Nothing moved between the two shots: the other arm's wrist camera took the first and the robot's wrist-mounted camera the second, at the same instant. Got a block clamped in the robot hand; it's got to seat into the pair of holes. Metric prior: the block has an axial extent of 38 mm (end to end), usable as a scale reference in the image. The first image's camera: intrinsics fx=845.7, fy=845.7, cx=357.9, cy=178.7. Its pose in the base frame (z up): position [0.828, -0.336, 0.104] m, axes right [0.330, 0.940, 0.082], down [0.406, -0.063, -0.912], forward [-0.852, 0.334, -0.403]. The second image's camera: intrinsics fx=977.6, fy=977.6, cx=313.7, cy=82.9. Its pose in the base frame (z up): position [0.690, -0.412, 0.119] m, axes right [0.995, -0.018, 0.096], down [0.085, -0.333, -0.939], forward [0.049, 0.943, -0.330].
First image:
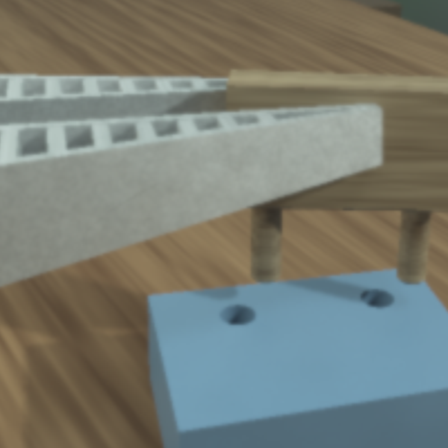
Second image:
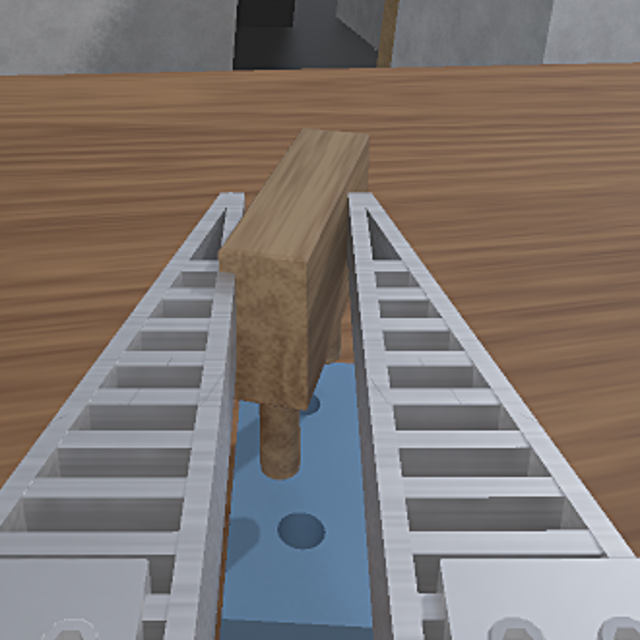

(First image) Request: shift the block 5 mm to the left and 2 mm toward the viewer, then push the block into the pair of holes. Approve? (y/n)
No. Tilt the block's upper end 5° toward the viewer, pivoting on its leading end. Turn it 15° anticlockwise, as seen from its upper end. Then make that move, and push it straight in.
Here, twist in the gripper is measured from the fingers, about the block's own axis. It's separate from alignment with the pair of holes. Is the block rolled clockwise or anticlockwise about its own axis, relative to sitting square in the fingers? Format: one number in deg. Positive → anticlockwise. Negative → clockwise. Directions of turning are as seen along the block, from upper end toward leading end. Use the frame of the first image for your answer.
-14
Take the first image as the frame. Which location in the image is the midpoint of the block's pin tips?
(338, 278)
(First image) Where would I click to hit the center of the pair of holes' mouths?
(309, 306)
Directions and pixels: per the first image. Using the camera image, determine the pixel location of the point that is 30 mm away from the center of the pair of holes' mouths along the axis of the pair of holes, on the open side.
(319, 158)
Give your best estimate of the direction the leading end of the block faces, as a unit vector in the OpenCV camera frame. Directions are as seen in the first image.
[-0.05, 0.95, 0.32]
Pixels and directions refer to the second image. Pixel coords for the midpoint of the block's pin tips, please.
(304, 408)
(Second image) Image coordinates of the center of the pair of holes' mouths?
(300, 460)
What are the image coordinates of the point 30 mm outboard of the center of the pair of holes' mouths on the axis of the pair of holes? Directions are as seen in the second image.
(320, 285)
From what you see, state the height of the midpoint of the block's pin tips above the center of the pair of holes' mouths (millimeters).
5 mm
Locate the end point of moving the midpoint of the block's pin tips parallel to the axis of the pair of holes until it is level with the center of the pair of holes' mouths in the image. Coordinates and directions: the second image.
(300, 437)
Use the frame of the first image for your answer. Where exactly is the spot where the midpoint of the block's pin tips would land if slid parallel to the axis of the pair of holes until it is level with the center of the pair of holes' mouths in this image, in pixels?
(336, 303)
